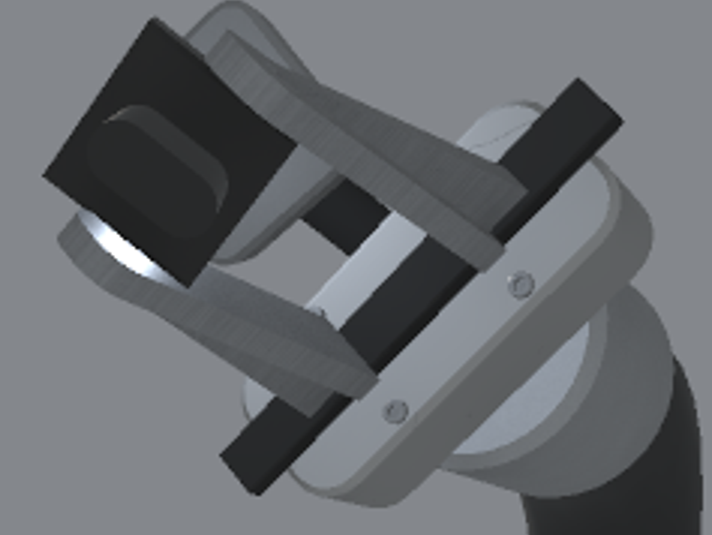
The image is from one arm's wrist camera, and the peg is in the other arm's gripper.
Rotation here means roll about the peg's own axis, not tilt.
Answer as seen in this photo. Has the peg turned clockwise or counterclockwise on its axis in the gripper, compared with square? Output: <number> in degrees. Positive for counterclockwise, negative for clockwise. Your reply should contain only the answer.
4
